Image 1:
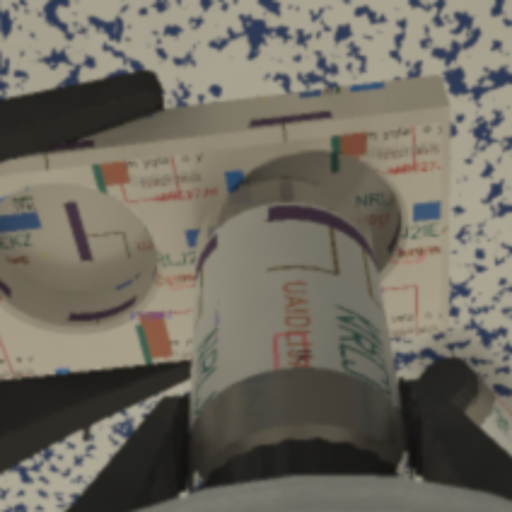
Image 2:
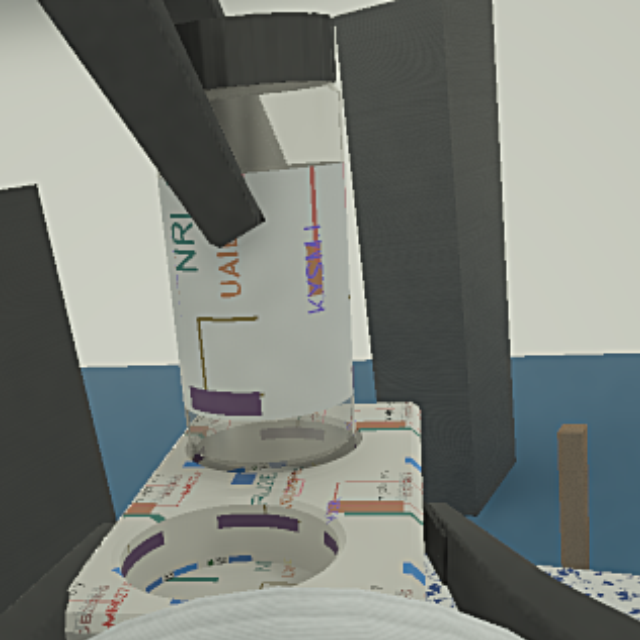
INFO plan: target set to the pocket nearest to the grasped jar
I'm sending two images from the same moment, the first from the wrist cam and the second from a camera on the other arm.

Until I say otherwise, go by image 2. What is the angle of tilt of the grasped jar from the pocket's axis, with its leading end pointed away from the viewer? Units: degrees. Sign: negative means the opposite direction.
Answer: 0

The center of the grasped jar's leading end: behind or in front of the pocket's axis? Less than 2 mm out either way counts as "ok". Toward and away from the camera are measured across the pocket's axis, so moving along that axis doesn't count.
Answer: In front

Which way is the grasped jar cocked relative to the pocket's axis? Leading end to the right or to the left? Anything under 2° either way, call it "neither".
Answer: neither

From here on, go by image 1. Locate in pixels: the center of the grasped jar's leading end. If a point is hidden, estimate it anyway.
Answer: x=283, y=248

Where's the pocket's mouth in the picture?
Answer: x=312, y=234

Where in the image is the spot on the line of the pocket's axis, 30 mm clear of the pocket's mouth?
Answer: x=320, y=316

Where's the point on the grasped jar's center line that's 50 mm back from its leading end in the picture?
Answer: x=294, y=397

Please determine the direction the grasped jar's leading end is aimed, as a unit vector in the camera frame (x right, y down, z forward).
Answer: [-0.03, -0.69, 0.72]

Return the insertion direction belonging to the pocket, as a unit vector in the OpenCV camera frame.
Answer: [-0.02, -0.69, 0.72]

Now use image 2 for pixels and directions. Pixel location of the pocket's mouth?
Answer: x=273, y=440

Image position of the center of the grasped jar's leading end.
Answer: x=272, y=440

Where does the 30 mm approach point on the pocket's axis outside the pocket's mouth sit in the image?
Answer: x=264, y=325

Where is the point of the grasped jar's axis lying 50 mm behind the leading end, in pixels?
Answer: x=255, y=232

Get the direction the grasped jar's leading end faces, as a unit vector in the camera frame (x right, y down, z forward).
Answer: [0.09, 0.92, 0.37]

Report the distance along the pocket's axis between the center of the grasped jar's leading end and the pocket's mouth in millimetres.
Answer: 2.6 mm

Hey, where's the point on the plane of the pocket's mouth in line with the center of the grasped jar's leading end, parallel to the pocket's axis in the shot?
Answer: x=272, y=450

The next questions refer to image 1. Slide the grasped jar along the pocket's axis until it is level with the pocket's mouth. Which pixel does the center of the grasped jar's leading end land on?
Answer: x=283, y=241

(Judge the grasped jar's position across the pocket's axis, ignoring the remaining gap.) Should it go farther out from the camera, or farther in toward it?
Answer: Farther in toward the camera, 1.1 mm.

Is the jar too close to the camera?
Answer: No.
